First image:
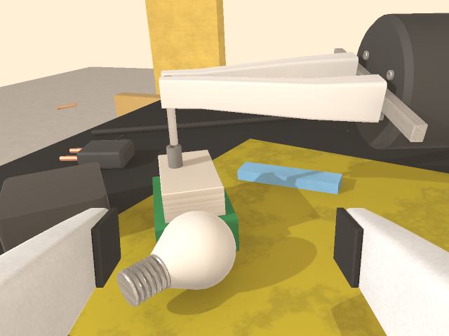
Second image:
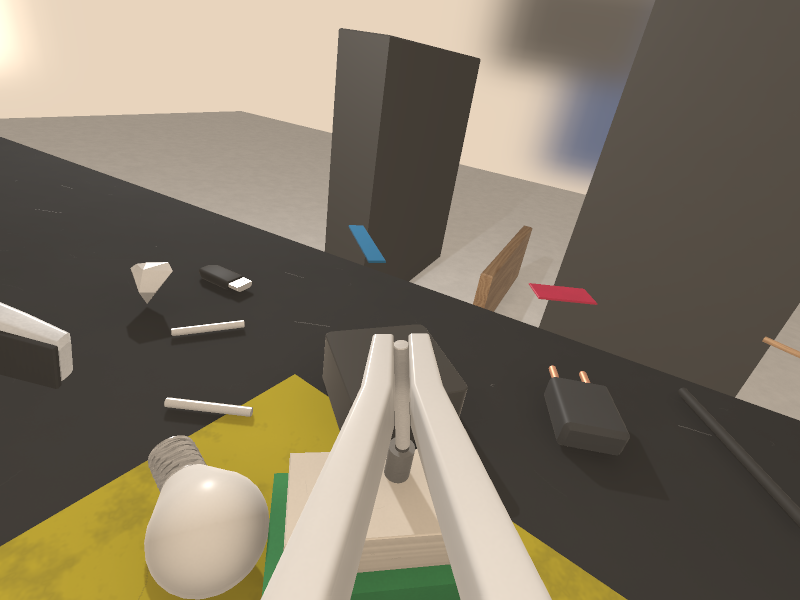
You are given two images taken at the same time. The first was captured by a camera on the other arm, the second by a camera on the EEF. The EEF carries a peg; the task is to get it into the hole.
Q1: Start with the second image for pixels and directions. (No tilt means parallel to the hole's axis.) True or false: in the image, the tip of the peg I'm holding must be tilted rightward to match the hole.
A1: False
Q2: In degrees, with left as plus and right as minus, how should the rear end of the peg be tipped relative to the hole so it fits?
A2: -9°
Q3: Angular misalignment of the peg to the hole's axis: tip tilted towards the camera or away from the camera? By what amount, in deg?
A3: Away, 3°
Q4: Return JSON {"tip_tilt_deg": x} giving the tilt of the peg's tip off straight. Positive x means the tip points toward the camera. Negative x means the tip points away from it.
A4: {"tip_tilt_deg": -3}
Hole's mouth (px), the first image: (173, 146)
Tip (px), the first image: (174, 143)
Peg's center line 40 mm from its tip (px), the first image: (167, 78)
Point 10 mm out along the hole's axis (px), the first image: (171, 130)
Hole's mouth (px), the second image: (402, 446)
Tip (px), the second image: (402, 444)
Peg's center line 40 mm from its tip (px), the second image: (401, 347)
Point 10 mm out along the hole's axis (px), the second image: (406, 424)
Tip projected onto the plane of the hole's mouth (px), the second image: (402, 448)
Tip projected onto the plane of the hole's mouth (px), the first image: (174, 146)
